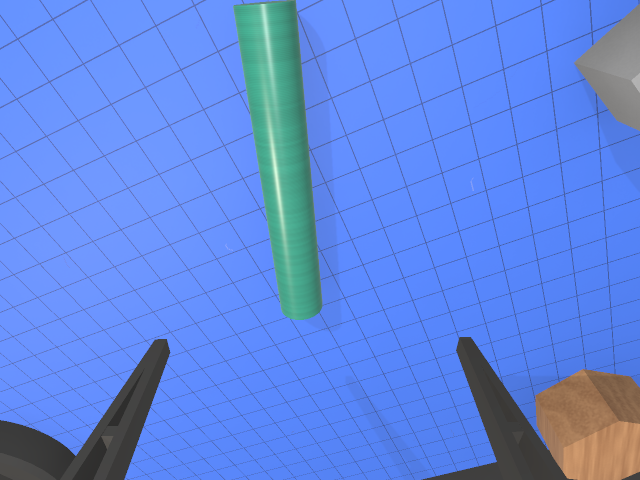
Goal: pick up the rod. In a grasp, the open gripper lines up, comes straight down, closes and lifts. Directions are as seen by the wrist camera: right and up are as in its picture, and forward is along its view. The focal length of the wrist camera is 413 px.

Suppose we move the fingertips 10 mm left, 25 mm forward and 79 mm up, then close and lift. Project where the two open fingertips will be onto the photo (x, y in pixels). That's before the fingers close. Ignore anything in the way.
[164, 74] and [398, 74]

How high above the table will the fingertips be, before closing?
9 mm

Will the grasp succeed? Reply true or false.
true

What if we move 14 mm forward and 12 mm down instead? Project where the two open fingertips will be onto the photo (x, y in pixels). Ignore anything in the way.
[186, 375] and [441, 372]

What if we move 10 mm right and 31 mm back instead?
[163, 390] and [571, 386]
